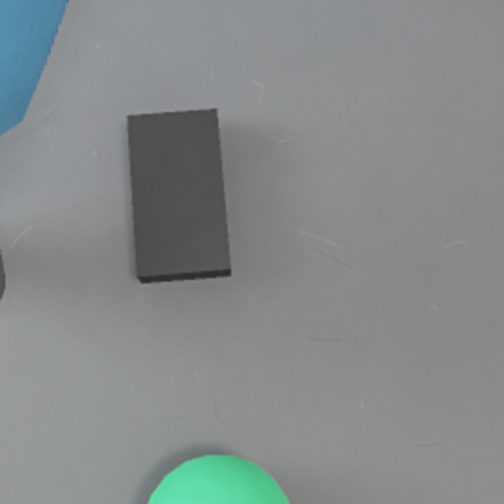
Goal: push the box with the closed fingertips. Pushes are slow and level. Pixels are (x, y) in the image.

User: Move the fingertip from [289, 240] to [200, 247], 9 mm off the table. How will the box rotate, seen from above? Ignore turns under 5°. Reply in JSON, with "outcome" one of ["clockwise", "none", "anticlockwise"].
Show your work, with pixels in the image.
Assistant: In the image, it goes mostly left.
The center of mass is at [179, 196].
The push's line passes below the center of mass.
Pushing left, below the center of mass, turns it clockwise.
Answer: {"outcome": "clockwise"}
